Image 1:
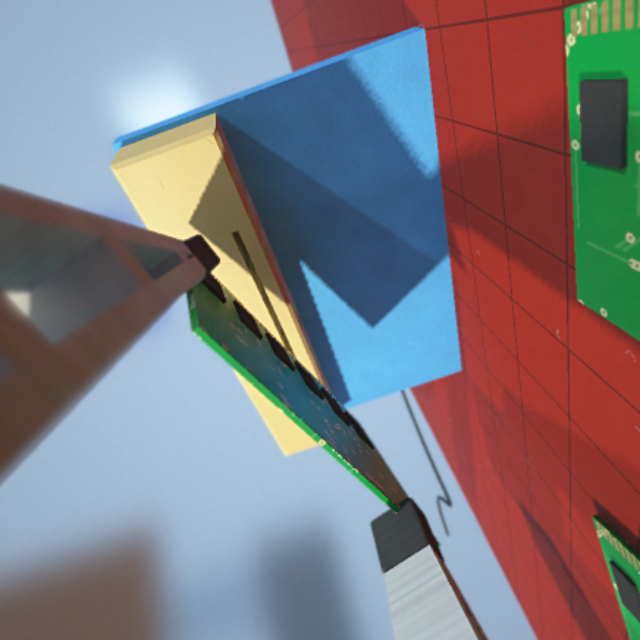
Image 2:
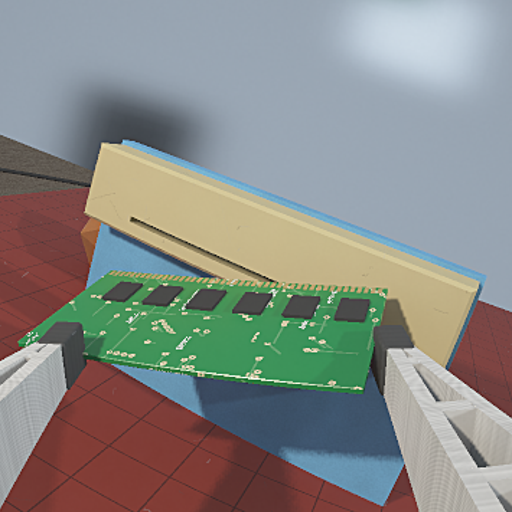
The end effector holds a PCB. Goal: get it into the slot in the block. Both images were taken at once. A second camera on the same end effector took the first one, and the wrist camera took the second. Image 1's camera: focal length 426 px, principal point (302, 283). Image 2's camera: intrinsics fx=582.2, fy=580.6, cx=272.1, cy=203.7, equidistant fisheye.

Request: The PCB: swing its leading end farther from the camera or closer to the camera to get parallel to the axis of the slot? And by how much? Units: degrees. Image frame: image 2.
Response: 1° closer
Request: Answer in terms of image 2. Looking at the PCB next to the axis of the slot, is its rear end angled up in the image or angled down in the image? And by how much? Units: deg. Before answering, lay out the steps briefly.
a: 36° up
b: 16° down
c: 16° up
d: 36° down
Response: Leading end at (238, 282)
50 mm back along its center line: (170, 366)
If it were straight, that would be at (144, 313)
The difference has a component of 58.0 px down in the image
At about 4.21 px/mm, that's 58.0 / 4.21 = 13.8 mm
Its rear end leans asin(13.8 / 50) = 16° that way, so its leading end points up in the image
=> b
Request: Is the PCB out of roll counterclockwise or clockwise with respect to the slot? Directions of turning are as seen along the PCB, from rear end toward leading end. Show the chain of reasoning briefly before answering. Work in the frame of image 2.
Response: Across its leading end, its midline runs from (117, 272) to (379, 290)
Matched to the slot, that would run from (116, 236) to (372, 328)
So it's rolled about 17° counterclockwise
=> Counterclockwise
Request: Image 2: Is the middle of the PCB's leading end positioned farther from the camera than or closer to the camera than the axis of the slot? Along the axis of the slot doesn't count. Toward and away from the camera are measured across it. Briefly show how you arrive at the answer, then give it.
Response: Image 2: leading end at (238, 282), slot at (236, 267)
Image 1: leading end at (283, 348), slot at (284, 338)
Let g be the gap along the axis, d the offset away from image 2's camera, and s the offset downward in image 2
s ≈ 4.8 mm
In image 2 it looks 0.6 mm out along the axis: 0.47 g + 0.88 d - 0.02 s = 0.6
In image 1 it looks 2.9 mm out along the axis: 0.68 g + 0.48 d - 0.55 s = 2.9
Solving: g = 12.2 mm, d = -5.7 mm
=> Closer
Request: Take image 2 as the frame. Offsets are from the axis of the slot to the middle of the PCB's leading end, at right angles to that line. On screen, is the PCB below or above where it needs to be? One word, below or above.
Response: below
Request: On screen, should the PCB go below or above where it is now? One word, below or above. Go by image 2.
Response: above
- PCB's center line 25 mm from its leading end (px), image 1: (306, 392)
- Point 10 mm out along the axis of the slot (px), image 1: (288, 358)
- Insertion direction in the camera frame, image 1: [-0.16, -0.57, 0.81]
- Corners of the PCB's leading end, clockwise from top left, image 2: (117, 270), (379, 287), (379, 292), (117, 274)
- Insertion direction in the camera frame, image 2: [0.39, -0.03, 0.92]
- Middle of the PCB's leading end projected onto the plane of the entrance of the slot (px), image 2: (254, 276)
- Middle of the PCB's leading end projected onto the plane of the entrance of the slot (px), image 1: (278, 324)
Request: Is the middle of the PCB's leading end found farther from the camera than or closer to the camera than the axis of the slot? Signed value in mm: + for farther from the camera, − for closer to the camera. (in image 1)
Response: -7.3
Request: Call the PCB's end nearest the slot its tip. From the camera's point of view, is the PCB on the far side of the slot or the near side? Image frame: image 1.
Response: The near side
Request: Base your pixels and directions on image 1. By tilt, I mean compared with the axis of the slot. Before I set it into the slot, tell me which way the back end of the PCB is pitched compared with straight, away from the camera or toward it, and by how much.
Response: Toward the camera by 13°
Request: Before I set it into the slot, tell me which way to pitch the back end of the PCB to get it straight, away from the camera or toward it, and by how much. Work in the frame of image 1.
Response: Away from the camera by 13°
